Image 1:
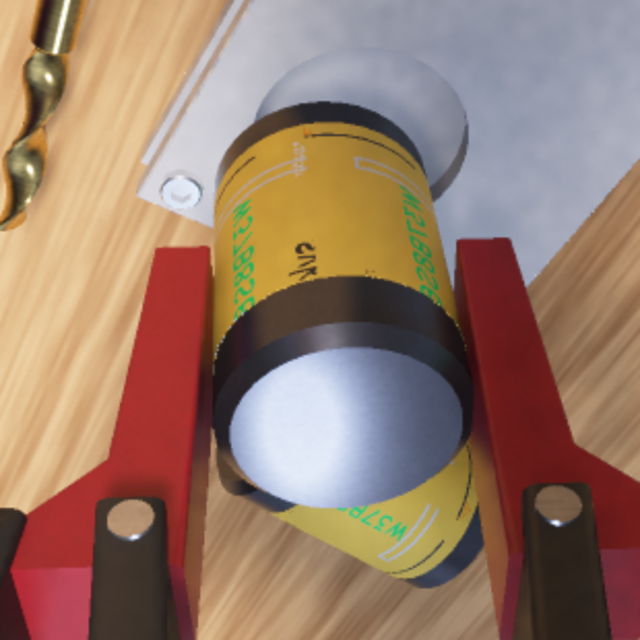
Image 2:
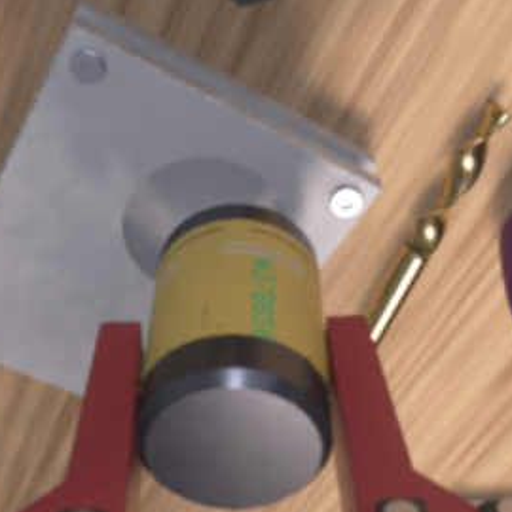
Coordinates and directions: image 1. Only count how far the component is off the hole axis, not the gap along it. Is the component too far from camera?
No

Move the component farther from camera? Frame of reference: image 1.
Yes

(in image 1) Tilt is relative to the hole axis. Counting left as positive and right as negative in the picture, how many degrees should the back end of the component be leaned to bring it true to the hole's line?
1.9°

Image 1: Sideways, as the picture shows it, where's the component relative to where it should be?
Too far left

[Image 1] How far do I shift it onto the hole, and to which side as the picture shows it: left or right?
6.6 mm to the right

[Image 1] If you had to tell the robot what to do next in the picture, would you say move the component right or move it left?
I'd say move it right.
